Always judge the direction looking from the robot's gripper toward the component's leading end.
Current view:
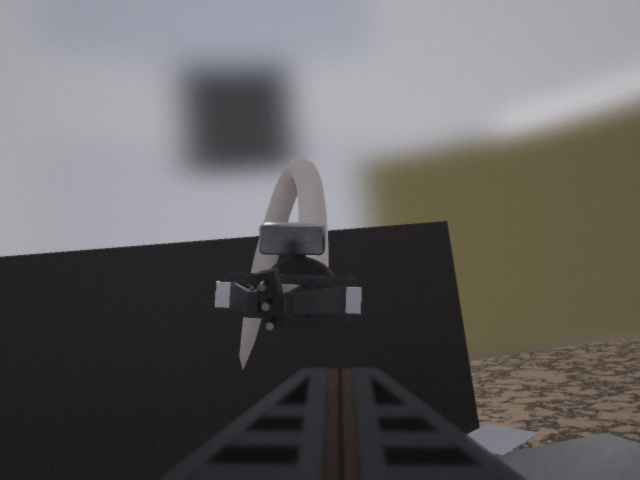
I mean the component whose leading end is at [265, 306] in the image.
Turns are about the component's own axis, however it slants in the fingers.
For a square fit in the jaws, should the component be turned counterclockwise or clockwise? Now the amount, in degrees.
13° counterclockwise

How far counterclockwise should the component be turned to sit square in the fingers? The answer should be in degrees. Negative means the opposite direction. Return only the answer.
+13
